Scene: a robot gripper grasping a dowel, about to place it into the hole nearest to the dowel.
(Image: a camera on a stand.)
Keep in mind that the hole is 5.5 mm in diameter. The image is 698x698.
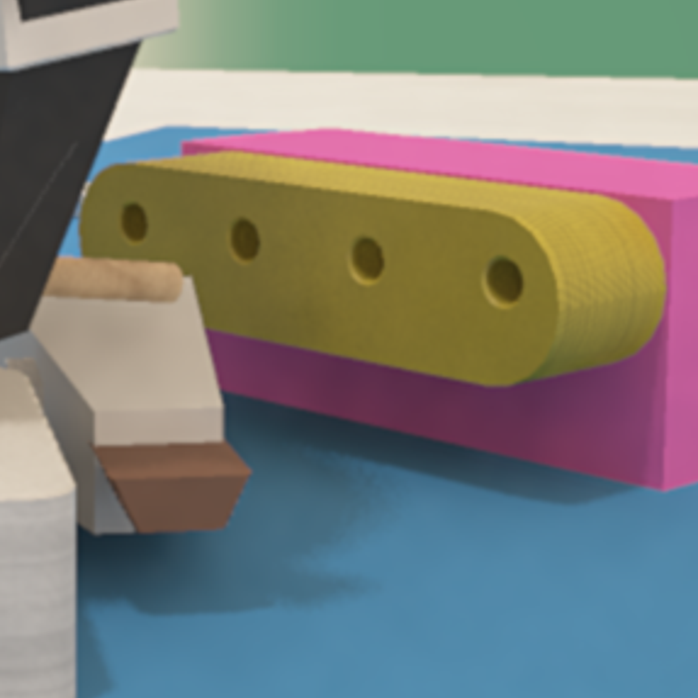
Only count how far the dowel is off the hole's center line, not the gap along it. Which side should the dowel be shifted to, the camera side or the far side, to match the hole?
The camera side, 3.2 mm.
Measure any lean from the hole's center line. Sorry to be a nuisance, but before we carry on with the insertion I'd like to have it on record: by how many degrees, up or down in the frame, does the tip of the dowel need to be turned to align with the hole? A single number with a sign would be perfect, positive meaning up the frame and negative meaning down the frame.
+9°
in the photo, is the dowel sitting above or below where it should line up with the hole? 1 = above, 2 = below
1
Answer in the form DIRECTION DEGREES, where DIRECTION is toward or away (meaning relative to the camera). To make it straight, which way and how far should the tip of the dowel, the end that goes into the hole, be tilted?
away 2
